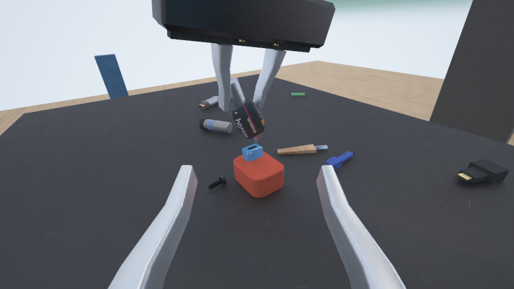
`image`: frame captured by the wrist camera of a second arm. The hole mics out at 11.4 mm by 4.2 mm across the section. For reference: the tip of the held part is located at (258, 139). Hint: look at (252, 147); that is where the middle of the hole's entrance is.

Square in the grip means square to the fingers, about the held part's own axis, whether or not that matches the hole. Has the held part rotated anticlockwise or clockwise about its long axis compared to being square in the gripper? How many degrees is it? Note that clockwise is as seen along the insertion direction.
Hard to tell from this view: probably between 21° clockwise and 26° anticlockwise. I'd look again from closer, or from another side.
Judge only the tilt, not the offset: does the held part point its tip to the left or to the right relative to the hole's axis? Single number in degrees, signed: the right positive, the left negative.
19
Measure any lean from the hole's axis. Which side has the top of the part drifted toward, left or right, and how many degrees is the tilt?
Left, 19°
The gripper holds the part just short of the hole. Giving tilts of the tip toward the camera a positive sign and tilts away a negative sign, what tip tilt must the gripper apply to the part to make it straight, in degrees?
+11°
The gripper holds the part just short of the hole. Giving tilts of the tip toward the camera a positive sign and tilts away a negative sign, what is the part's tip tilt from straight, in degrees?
-11°
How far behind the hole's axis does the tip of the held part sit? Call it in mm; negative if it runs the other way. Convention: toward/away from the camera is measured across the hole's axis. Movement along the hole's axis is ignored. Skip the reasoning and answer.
10.0
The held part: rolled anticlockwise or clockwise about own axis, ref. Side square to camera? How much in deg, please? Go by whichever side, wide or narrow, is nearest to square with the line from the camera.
Unclear from this view: probably between 16° clockwise and 32° anticlockwise. I'd look again from closer, or from another side.
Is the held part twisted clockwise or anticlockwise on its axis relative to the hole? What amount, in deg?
Unclear from this view: somewhere between 43° clockwise and 5° anticlockwise. A closer look or another angle would help.
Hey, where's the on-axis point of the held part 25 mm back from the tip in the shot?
(250, 122)
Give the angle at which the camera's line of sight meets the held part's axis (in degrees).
53
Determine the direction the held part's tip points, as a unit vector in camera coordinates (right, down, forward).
[0.36, 0.71, 0.61]
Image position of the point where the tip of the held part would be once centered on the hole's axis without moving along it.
(252, 144)
